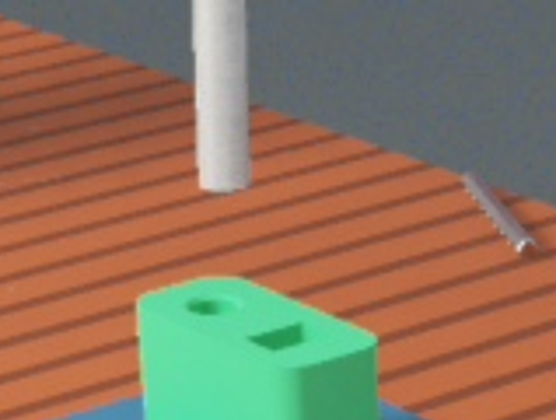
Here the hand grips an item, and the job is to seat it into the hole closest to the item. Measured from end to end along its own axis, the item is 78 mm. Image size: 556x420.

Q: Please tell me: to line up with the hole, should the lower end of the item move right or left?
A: Left
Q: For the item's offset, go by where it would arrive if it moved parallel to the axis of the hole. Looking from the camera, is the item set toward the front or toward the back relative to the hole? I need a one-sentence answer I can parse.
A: It is set toward the front.
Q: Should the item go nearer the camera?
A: No
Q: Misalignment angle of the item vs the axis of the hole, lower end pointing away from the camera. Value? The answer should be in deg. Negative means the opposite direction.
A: -5
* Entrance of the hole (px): (213, 304)
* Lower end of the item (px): (224, 185)
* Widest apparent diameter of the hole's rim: 51 px
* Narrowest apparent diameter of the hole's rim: 17 px
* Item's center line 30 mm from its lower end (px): (220, 42)
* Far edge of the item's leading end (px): (223, 179)
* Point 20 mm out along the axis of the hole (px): (208, 216)
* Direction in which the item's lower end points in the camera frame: [0.00, 0.91, 0.41]
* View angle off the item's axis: 78°
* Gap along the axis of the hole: 29.1 mm
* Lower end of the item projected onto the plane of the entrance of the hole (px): (231, 314)
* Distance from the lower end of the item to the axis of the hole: 8.1 mm
